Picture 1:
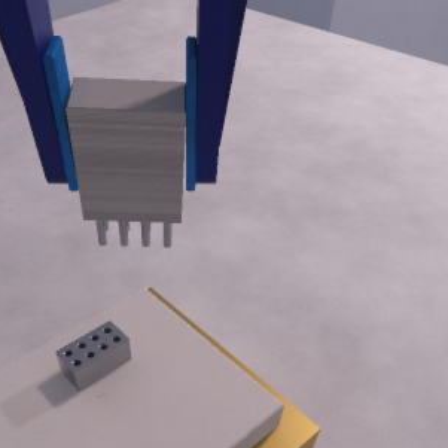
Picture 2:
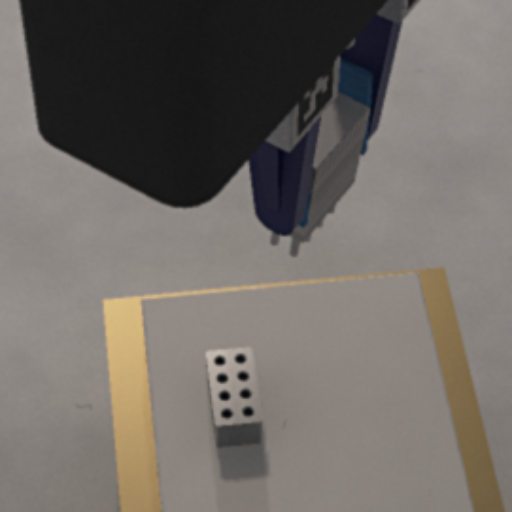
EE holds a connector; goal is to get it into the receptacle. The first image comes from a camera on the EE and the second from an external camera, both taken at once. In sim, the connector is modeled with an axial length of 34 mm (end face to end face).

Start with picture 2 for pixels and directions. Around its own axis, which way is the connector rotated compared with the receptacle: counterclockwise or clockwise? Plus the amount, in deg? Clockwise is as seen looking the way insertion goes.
Clockwise, 41°

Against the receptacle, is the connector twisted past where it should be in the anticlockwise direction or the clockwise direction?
clockwise

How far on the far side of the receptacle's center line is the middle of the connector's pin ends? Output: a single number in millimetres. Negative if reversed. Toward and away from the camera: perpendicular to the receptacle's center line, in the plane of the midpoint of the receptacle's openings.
+11.5

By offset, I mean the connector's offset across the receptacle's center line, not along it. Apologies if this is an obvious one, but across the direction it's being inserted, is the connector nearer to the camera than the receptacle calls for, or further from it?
further

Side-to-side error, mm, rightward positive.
15.4 mm

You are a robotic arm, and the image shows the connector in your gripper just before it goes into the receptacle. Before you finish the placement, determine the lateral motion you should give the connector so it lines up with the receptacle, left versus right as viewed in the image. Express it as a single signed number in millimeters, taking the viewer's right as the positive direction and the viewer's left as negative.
-15.4 mm

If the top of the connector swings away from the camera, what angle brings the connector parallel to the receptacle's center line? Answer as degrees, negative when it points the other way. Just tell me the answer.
+1

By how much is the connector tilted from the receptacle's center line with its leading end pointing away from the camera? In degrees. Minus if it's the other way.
+1

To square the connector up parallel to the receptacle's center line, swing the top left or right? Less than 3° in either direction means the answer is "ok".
Left

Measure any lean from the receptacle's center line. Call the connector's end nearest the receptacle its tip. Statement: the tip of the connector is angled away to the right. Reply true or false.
false

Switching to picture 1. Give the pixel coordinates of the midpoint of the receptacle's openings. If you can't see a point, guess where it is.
[92, 345]

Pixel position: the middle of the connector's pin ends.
[135, 236]

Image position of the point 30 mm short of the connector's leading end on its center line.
[129, 115]

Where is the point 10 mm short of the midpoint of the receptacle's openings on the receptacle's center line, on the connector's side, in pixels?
[88, 324]

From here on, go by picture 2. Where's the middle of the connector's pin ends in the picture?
[302, 226]

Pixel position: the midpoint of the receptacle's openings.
[233, 385]

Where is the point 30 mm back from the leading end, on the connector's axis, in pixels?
[319, 138]

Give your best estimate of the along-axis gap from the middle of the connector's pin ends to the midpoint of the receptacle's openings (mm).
47.8 mm

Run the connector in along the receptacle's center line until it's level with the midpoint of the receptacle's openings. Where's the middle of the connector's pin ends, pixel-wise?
[297, 347]

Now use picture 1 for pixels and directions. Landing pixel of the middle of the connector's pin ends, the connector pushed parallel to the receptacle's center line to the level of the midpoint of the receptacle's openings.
[147, 361]

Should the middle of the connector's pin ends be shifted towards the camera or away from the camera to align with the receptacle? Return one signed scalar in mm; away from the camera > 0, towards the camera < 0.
+10.2

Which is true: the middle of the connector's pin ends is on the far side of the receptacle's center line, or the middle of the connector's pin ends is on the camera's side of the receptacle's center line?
Camera's side

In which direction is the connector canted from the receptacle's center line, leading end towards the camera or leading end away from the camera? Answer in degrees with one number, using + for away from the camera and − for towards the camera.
+5
